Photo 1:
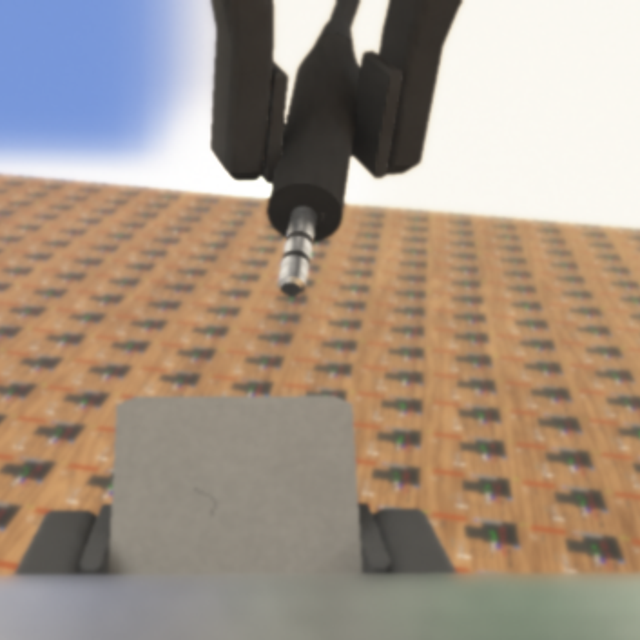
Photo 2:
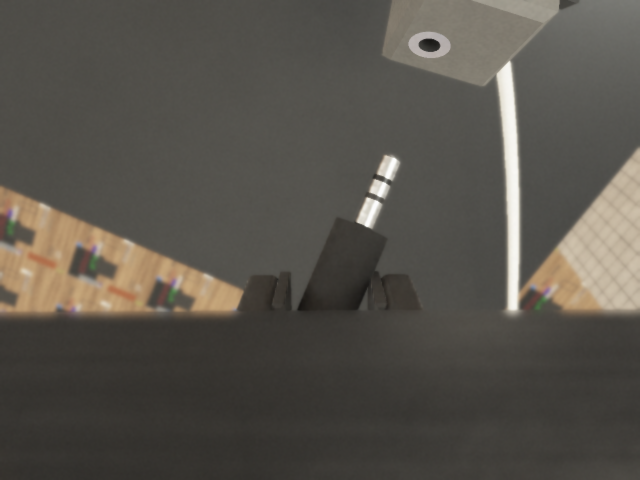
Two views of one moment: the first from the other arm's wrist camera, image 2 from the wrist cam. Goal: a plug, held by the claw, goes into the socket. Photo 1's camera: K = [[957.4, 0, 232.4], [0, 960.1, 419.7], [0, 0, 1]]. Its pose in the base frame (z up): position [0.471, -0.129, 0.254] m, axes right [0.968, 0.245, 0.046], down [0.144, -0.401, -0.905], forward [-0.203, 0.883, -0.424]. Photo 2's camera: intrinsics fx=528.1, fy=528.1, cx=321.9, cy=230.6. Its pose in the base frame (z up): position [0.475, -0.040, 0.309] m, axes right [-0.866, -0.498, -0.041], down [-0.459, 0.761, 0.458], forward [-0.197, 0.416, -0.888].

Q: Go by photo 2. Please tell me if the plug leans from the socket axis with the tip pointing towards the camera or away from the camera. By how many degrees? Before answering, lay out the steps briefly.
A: If it were straight, the plug would be seen about 66° from end-on
It's seen about 78° from end-on
Its tail end leans 78 - 66 = 12° away from the camera, so its tip points towards the camera
Answer: 12° towards
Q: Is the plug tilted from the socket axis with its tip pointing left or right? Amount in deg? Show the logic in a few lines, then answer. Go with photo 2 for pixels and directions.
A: Tip at [392, 156]
30 mm back along its center line: [326, 311]
If it were straight, that would be at [362, 321]
The difference has a component of 39.2 px left
At about 5.84 px/mm, that's 39.2 / 5.84 = 6.7 mm
Its tail end leans asin(6.7 / 30) = 13° that way, so its tip points right
Answer: 13° right
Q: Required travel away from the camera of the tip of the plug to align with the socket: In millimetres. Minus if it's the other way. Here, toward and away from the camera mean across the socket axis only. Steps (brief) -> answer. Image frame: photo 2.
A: Photo 2: tip at [392, 156], socket at [429, 45]
Photo 1: tip at [290, 289], socket at [276, 446]
Let g be the gap along the axis, d the offset away from photo 2's camera, and s the offset to the right in photo 2
s ≈ -3.2 mm
In photo 2 it looks 19.4 mm out along the axis: 0.81 g + 0.58 d + 0.01 s = 19.4
In photo 1 it looks 19.3 mm out along the axis: 0.93 g - 0.34 d + 0.11 s = 19.3
Solving: g = 22.1 mm, d = 2.6 mm
Answer: -2.6
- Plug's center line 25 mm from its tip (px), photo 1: [313, 161]
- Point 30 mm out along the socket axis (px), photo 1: [270, 219]
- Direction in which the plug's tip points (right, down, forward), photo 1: [-0.16, 0.79, -0.59]
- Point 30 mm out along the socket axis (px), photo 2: [404, 195]
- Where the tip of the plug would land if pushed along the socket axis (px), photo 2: [410, 51]
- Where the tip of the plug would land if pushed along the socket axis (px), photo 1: [296, 457]
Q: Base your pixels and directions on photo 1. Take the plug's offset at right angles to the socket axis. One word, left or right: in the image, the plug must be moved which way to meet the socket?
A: left
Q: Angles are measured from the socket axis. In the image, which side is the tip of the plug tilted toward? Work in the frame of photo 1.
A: Left
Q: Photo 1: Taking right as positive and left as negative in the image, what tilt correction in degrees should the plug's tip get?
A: 9°
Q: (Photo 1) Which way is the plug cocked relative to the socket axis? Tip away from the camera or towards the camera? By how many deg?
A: 15° towards
